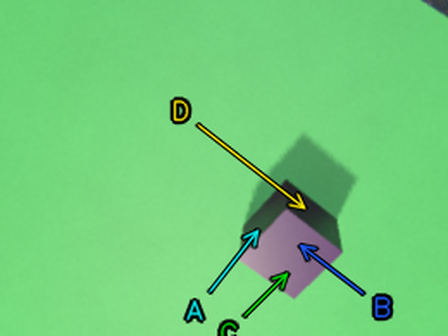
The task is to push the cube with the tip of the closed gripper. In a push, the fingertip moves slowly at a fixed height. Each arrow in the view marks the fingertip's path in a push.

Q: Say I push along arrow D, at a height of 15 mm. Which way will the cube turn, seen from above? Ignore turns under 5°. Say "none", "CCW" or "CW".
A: CW
